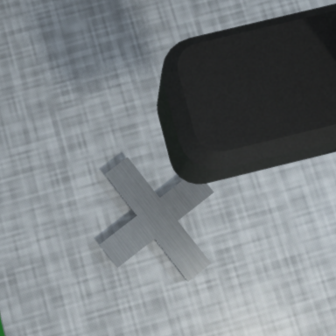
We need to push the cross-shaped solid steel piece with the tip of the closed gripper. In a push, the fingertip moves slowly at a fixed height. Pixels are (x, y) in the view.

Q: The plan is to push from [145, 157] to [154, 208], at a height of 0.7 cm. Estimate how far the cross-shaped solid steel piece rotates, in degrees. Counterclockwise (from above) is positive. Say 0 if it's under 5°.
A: 9
